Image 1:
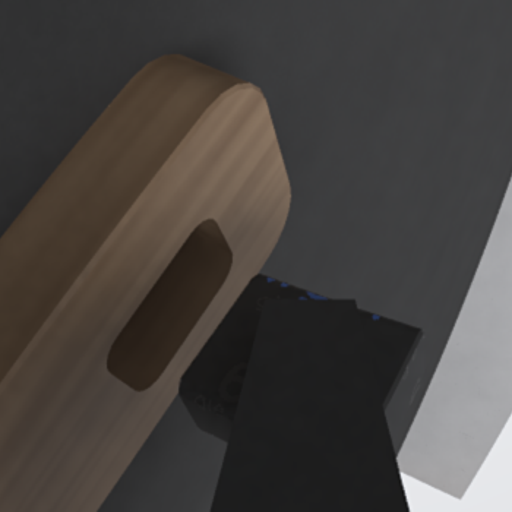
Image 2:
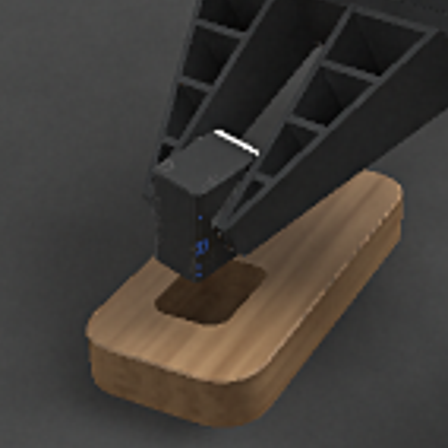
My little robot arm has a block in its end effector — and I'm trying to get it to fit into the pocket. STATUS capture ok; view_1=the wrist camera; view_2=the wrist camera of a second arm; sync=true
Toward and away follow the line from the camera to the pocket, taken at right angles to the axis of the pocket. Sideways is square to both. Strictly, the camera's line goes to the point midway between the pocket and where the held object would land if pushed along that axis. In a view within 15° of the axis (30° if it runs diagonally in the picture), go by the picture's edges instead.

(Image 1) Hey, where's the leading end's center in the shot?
(227, 351)
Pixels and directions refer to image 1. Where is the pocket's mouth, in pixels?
(174, 308)
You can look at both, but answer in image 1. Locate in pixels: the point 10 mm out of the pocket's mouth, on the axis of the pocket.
(231, 342)
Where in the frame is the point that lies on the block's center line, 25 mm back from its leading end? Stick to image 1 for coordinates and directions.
(392, 416)
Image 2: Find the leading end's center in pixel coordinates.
(205, 249)
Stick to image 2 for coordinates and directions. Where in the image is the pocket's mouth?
(211, 289)
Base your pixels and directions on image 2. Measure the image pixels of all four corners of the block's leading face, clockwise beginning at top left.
(153, 258), (214, 216), (256, 240), (196, 284)
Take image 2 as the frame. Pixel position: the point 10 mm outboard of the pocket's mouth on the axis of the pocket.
(209, 252)
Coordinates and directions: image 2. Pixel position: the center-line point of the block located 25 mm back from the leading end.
(206, 161)
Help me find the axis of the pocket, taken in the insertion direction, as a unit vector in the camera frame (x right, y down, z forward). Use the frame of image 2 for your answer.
[-0.01, 0.87, 0.49]
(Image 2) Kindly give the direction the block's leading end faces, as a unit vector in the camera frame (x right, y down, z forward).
[-0.08, 0.80, 0.60]
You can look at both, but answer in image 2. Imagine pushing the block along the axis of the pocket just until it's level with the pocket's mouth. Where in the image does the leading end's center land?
(207, 284)
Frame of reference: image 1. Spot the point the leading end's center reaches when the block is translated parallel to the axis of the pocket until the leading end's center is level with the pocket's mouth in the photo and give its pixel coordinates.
(173, 318)
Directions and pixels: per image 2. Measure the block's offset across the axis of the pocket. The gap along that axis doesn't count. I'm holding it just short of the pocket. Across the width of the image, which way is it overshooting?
To the left.
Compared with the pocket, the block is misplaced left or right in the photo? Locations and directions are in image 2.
Left
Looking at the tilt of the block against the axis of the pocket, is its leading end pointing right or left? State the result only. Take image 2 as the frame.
Left
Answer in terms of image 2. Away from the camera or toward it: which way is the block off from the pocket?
away
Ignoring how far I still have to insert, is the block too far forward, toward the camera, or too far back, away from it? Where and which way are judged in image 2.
It's too far back.
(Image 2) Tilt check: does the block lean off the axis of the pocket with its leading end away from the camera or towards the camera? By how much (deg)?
Away, 7.8°
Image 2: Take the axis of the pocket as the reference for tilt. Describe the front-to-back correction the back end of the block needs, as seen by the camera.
Leaning away from the camera
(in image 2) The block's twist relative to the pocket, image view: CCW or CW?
CW
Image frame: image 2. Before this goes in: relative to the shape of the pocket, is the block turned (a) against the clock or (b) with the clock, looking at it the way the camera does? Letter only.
b
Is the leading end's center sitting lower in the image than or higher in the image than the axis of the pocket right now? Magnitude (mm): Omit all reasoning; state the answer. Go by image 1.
Lower, 1 mm
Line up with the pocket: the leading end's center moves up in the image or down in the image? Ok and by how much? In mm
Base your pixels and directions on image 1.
Up, 1 mm
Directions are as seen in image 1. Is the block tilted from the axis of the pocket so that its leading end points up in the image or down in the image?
Down
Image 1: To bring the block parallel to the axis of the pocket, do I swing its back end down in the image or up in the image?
Down
